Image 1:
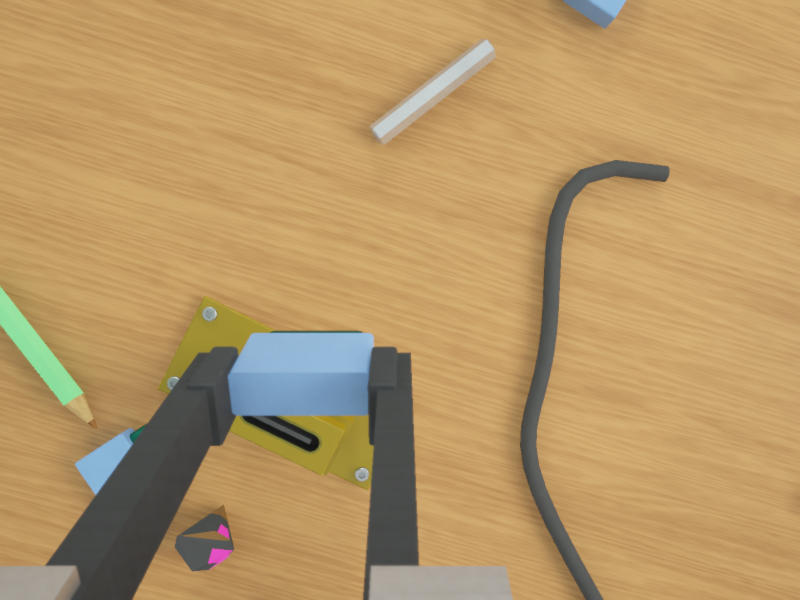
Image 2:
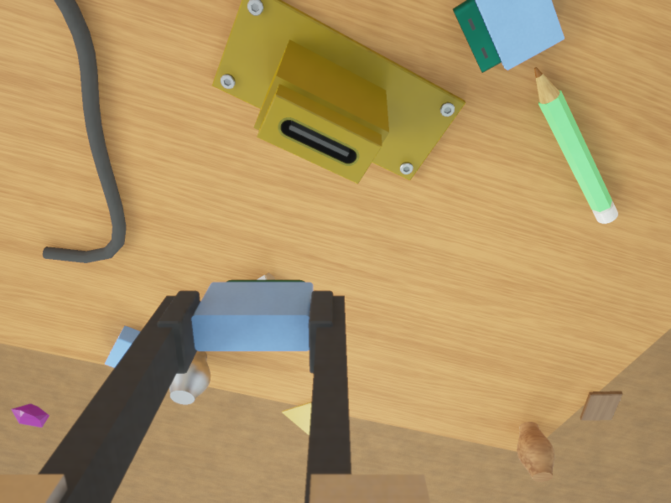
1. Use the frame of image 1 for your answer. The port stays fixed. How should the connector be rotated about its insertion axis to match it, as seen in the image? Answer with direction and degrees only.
clockwise 27 degrees

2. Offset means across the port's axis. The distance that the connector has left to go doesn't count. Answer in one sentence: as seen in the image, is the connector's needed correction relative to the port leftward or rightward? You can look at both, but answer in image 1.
Its needed correction is leftward.

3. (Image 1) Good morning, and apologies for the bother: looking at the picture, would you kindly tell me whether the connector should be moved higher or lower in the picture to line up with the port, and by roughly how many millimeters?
Lower, by 33.4 mm

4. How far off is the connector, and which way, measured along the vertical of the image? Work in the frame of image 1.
33.4 mm toward the top

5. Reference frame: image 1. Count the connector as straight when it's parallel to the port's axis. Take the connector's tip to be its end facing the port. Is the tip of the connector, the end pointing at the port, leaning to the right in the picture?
Yes

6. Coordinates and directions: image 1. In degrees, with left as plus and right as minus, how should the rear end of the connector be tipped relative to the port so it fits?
-3°

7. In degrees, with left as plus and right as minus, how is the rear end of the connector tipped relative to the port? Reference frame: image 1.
+3°

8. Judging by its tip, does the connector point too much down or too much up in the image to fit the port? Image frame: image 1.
up

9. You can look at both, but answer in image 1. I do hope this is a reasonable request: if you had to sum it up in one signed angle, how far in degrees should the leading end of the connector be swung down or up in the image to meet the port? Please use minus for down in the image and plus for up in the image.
-19°
